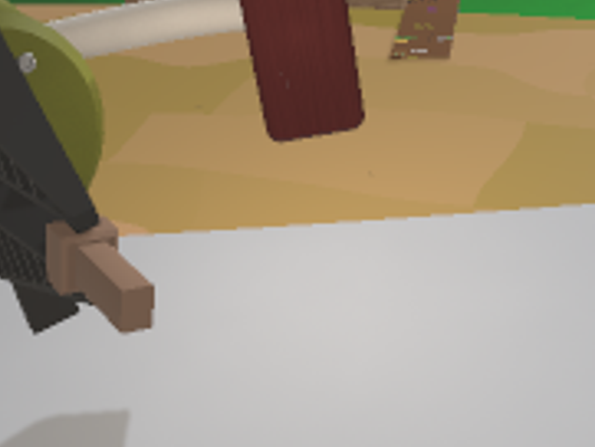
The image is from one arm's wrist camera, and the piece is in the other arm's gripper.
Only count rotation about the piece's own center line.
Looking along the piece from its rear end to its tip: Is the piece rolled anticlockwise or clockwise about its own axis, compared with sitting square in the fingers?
Anticlockwise
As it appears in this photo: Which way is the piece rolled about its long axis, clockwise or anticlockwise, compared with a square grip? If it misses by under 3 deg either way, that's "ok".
Clockwise
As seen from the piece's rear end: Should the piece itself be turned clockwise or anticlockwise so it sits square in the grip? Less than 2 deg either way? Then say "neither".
Clockwise
